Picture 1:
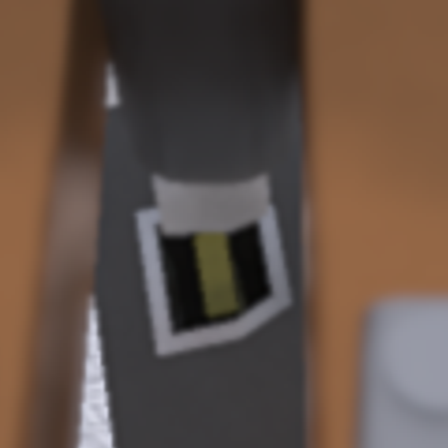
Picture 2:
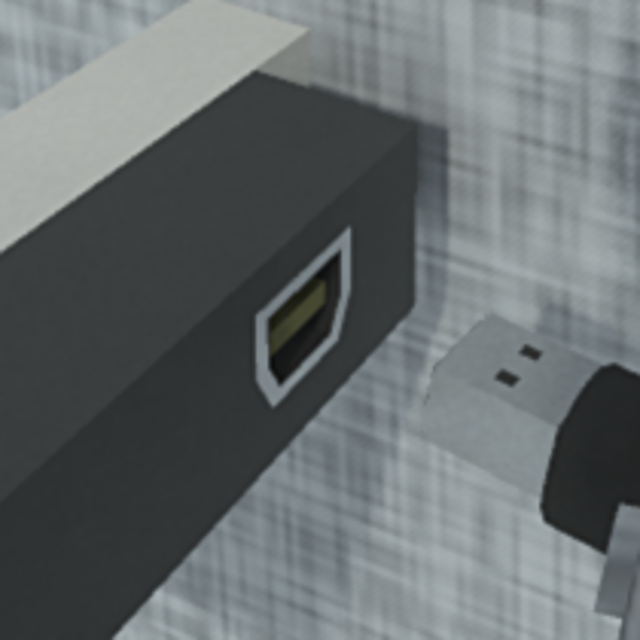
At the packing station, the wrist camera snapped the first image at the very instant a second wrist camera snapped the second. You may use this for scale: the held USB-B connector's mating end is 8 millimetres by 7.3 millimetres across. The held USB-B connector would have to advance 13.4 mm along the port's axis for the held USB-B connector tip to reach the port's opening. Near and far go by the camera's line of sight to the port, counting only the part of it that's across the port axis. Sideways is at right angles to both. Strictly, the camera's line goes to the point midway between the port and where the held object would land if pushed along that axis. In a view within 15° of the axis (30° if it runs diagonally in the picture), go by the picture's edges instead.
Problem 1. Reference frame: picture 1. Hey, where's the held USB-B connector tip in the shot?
(216, 177)
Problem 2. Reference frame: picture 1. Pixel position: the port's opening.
(214, 268)
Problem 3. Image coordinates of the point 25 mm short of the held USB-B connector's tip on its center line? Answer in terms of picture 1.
(204, 29)
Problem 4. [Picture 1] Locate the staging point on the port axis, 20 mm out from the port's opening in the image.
(179, 176)
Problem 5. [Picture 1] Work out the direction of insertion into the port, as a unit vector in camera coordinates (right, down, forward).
[0.08, 0.54, 0.84]
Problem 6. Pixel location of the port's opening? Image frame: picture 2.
(305, 321)
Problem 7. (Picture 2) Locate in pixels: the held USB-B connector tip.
(452, 377)
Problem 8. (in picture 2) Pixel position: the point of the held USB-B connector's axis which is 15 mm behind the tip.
(608, 454)
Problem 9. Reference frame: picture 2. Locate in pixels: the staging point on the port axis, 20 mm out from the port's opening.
(507, 401)
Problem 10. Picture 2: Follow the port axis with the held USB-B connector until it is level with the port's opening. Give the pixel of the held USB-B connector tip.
(321, 325)
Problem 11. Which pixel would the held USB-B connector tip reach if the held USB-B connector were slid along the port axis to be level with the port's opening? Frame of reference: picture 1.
(236, 238)
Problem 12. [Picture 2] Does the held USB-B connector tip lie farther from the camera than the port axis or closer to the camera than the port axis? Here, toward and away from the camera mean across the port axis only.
farther
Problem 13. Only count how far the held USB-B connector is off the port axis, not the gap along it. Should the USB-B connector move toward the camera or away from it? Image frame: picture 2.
toward
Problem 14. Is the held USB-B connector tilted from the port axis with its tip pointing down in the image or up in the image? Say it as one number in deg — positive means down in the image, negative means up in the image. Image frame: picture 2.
-3.6
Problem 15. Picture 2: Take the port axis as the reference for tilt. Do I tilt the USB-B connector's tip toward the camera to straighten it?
No.
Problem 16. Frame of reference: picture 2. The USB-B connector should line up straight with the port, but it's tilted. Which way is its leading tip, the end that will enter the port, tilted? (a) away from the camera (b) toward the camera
b
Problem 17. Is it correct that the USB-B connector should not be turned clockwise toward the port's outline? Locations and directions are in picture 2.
Yes
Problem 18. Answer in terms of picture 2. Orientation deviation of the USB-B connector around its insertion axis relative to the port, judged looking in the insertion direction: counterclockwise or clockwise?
clockwise
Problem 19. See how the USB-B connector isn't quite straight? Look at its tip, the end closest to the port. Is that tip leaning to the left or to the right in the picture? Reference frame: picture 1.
Left
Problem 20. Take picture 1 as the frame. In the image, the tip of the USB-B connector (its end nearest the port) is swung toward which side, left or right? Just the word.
left
